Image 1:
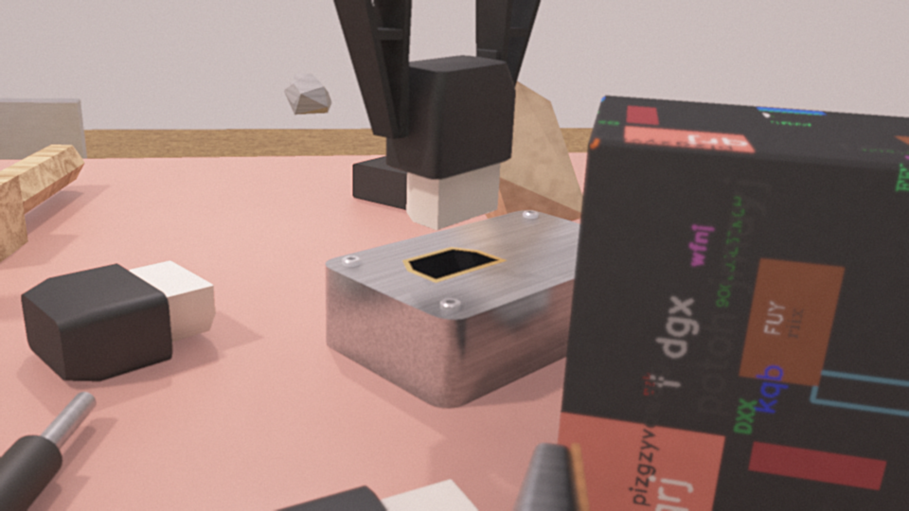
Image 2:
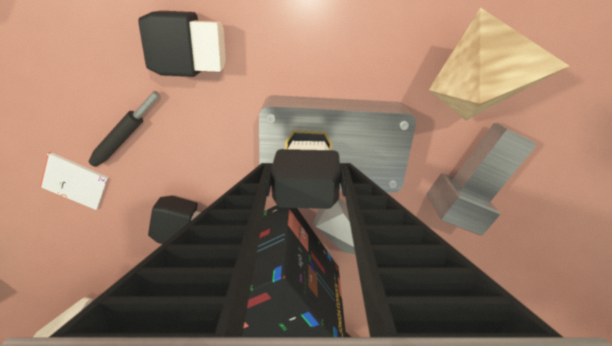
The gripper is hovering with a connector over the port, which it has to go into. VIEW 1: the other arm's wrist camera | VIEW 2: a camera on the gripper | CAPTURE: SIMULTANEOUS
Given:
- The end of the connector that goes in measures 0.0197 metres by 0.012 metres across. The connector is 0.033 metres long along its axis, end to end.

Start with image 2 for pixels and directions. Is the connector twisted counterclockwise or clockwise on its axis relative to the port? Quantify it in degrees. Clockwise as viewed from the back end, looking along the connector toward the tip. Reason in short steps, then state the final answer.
Across its tip, its midline runs from (286,152) to (330,153)
Matched to the port, that would run from (286,151) to (330,155)
So it's rolled about 3° counterclockwise
=> 3° counterclockwise
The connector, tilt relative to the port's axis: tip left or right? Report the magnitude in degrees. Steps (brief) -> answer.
Tip at (308,153)
30 mm back along its center line: (304,189)
If it were straight, that would be at (308,187)
The difference has a component of 3.8 px left
At about 2.71 px/mm, that's 3.8 / 2.71 = 1.4 mm
Its back end leans asin(1.4 / 30) = 3° that way, so its tip points right
=> 3° right
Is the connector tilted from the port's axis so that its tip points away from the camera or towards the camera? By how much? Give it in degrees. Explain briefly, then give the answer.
If it were straight, the connector would be seen about 25° from end-on
It's seen about 27° from end-on
Its back end leans 27 - 25 = 2° away from the camera, so its tip points towards the camera
=> 2° towards
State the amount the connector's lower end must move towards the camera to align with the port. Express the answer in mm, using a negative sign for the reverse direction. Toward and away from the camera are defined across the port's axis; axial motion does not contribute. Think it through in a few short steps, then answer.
Image 2: tip at (308,153), port at (308,145)
Image 1: tip at (448,213), port at (449,262)
Let g be the gap along the axis, d the offset away from image 2's camera, and s the offset to the right in image 2
s ≈ 0.0 mm
In image 2 it looks 3.5 mm out along the axis: 0.4 g + 0.92 d = 3.5
In image 1 it looks 10.8 mm out along the axis: 0.94 g - 0.22 d + 0.25 s = 10.8
Solving: g = 11.2 mm, d = -1.1 mm
=> -1.1
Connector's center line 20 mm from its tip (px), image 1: (451,124)
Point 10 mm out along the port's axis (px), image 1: (451,219)
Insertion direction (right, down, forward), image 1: [-0.04, 0.94, 0.33]
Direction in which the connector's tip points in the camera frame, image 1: [-0.04, 0.92, 0.38]
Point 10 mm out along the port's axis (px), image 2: (308,154)
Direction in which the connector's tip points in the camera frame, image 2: [0.05, -0.50, 0.87]
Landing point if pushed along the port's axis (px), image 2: (308,143)
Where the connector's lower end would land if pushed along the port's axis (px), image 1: (446,261)
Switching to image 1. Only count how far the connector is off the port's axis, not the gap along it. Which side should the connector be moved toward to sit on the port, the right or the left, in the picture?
right
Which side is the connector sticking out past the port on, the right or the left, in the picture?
left
